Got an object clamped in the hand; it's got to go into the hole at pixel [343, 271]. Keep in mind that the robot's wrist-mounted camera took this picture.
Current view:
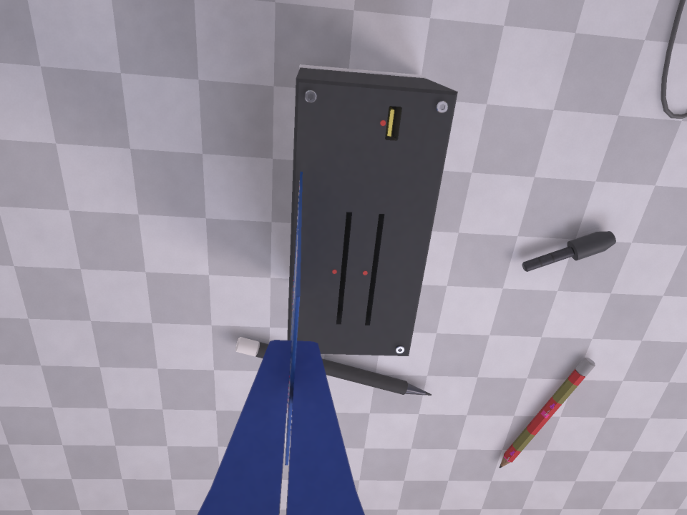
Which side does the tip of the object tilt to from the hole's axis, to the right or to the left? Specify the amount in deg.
left, 1 degree
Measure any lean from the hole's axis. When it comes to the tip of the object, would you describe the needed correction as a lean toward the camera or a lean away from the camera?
Away
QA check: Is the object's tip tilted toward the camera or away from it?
The tip is tilted 2° toward the camera.
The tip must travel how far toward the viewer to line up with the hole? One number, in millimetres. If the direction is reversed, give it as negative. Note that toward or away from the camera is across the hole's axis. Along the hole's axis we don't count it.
-18.9
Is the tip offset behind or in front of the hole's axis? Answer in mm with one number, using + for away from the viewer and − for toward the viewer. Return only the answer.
-18.9
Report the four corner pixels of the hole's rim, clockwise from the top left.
(346, 211), (352, 212), (341, 324), (336, 324)
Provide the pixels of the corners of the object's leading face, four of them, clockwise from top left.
(300, 174), (302, 174), (295, 288), (293, 288)
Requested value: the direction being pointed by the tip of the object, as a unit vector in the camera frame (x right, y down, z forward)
[-0.08, -0.47, 0.88]
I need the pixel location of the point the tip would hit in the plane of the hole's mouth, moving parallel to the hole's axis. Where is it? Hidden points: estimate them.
(297, 233)
